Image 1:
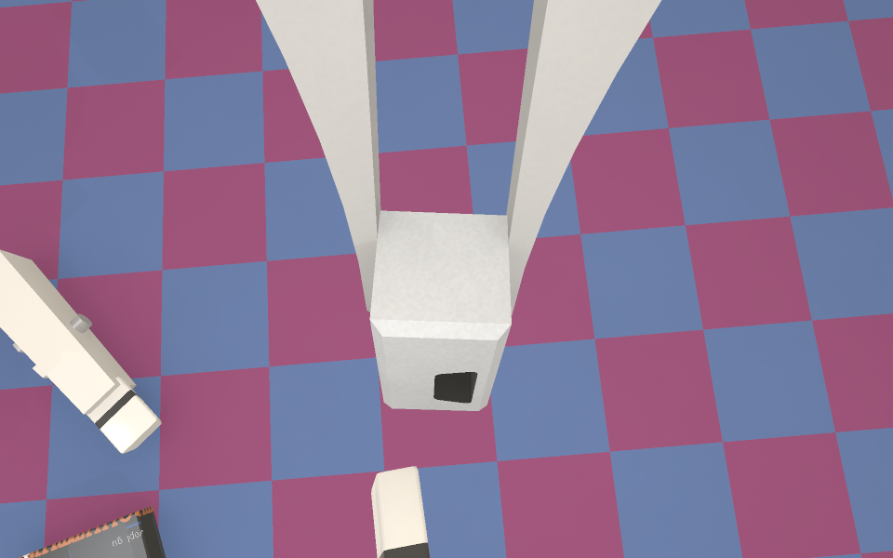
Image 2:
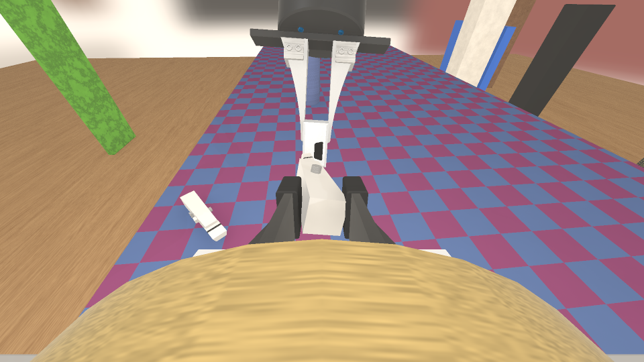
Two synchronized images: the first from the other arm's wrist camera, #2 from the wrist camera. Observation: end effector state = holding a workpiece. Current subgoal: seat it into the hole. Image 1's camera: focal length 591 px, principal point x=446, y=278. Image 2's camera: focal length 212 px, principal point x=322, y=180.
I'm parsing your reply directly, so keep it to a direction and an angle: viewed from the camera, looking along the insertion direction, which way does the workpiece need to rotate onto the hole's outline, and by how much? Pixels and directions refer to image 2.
counterclockwise 9°

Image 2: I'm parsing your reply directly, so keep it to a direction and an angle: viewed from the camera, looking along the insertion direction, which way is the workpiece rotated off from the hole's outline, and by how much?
clockwise 9°

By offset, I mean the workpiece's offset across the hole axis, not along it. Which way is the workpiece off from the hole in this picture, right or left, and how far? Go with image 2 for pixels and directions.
Left, 11.2 mm

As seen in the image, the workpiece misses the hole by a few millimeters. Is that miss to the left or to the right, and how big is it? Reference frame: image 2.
To the left, 11.2 mm

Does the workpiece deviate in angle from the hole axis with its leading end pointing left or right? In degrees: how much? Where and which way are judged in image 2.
Left, 10 deg

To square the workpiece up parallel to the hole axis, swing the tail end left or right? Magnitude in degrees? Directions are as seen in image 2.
Left, 10 deg

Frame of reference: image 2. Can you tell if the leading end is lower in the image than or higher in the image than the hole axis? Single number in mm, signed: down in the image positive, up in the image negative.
5.3

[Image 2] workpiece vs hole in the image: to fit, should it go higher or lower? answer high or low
high

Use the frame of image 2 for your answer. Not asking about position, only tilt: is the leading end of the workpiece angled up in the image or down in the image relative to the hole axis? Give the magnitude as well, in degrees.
0 deg
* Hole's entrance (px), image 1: x=454, y=388
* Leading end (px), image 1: x=392, y=479
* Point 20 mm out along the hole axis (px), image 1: x=452, y=499
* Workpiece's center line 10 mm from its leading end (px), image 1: x=399, y=537
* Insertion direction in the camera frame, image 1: [0.02, -0.86, 0.50]
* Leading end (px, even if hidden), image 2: x=304, y=161
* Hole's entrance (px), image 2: x=318, y=151
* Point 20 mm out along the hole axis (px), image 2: x=318, y=157
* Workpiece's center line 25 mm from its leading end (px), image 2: x=308, y=171
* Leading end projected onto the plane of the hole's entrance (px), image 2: x=306, y=156
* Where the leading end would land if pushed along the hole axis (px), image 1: x=397, y=396

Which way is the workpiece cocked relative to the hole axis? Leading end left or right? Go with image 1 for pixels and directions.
Left

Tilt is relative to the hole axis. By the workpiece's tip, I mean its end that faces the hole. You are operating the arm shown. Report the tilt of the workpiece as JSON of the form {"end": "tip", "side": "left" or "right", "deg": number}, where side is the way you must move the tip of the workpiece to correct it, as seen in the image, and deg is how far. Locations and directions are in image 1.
{"end": "tip", "side": "right", "deg": 10}

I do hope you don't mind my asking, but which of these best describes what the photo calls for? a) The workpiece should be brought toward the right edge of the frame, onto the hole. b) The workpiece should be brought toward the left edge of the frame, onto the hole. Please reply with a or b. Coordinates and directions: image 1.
a
